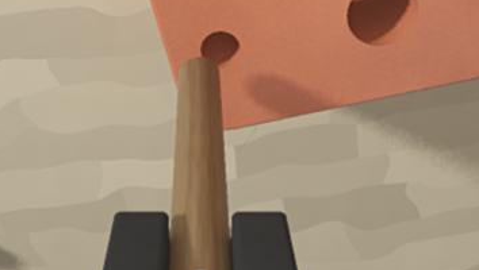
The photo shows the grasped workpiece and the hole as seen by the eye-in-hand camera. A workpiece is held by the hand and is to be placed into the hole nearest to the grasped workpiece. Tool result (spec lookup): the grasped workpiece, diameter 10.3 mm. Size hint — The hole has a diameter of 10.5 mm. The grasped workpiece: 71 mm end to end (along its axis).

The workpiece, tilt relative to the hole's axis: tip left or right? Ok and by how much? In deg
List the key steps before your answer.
Tip at (199, 72)
50 mm back along its center line: (199, 208)
If it were straight, that would be at (192, 192)
The difference has a component of 7.1 px right
At about 5.59 px/mm, that's 7.1 / 5.59 = 1.3 mm
Its back end leans asin(1.3 / 50) = 1° that way, so its tip points left
Final answer: Left, 1 deg

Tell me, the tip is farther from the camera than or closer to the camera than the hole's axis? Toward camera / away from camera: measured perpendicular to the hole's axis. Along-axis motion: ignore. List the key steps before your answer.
Tip at (199, 72), hole at (220, 49)
Gap along the axis ≈ 8.4 mm
Pushed straight in, it lands at (200, 58)
Its miss has a component of 9.2 px farther from the camera
Scale that way ≈ 3.5 px/mm
Offset = 9.2 / 3.5 = 2.6 mm
Final answer: Farther

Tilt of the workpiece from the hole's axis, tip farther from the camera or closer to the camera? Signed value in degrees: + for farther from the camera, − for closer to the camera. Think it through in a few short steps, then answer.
If it were straight, the workpiece would be seen about 25° from end-on
It's seen about 30° from end-on
Its back end leans 30 - 25 = 5° farther from the camera, so its tip points closer to the camera
Final answer: -5

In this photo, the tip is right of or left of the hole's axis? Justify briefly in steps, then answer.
Tip at (199, 72), hole at (220, 49)
Gap along the axis ≈ 8.4 mm
Pushed straight in, it lands at (200, 58)
Its miss has a component of 20.4 px left
Scale that way ≈ 3.83 px/mm
Offset = 20.4 / 3.83 = 5.3 mm
Final answer: Left
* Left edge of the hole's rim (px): (200, 49)
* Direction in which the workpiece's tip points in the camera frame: [0.00, -0.49, 0.87]
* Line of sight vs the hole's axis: 23 deg
